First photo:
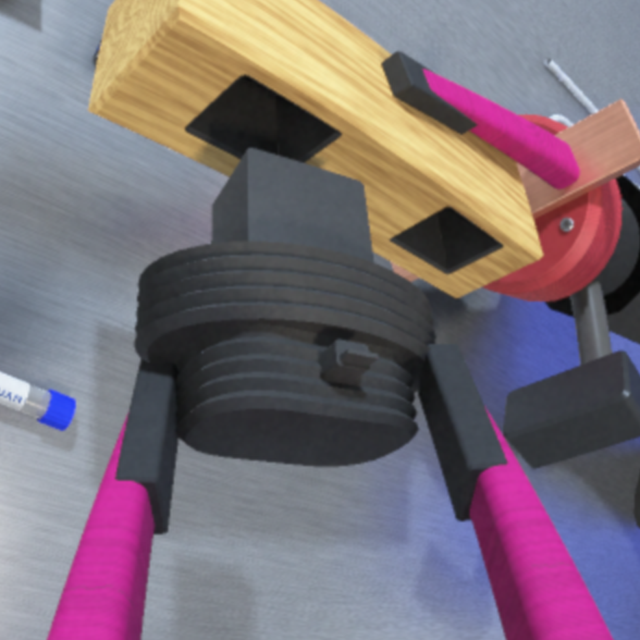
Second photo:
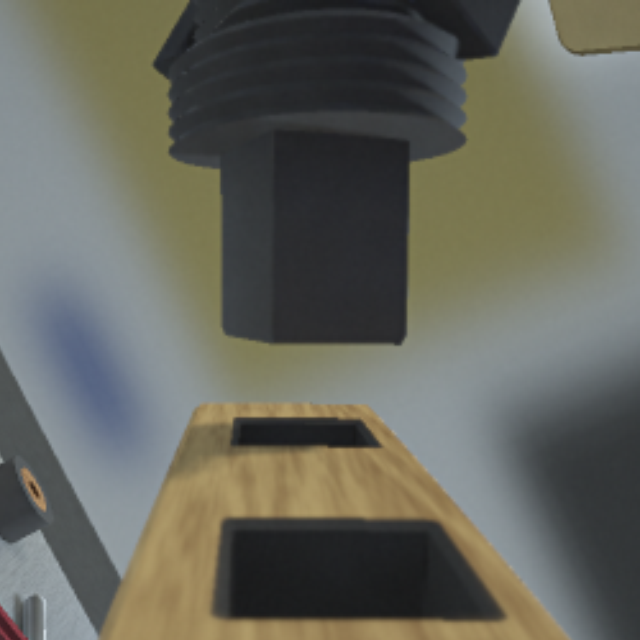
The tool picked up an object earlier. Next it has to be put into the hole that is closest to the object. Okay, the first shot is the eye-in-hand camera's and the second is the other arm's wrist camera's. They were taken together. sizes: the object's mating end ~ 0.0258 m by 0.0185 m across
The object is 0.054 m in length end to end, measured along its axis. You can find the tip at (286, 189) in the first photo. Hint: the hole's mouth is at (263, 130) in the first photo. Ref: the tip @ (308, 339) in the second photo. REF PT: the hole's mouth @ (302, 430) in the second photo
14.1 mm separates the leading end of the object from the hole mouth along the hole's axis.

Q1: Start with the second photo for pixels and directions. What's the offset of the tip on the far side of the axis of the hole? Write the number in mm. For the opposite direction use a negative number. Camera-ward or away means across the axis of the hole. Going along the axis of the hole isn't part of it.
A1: -5.2
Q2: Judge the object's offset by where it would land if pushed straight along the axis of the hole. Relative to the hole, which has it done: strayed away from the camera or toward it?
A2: toward
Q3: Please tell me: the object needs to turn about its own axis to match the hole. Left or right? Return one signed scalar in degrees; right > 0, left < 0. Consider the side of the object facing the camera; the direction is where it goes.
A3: -15.9
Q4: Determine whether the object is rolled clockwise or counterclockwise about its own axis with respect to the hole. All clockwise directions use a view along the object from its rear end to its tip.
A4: Counterclockwise
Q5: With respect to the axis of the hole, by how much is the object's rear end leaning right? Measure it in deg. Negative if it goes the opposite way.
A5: -0.1
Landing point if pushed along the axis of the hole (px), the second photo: (306, 436)
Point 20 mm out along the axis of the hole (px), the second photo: (303, 297)
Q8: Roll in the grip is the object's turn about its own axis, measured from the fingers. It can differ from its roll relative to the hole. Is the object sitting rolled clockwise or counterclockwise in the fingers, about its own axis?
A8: Clockwise
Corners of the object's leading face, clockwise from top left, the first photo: (249, 147), (360, 180), (318, 226), (215, 200)
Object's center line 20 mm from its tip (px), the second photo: (308, 199)
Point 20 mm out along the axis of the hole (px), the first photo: (267, 203)
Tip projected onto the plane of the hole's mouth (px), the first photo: (283, 140)
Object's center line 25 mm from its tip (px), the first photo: (292, 293)
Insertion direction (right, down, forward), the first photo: [-0.04, -0.93, 0.38]
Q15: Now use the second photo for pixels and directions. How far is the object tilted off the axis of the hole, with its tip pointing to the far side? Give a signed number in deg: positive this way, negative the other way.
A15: -0.5
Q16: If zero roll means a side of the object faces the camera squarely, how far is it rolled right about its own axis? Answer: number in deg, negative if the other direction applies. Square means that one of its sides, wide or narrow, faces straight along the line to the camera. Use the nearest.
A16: 19.3
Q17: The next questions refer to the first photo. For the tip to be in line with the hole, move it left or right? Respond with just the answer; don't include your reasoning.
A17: Left
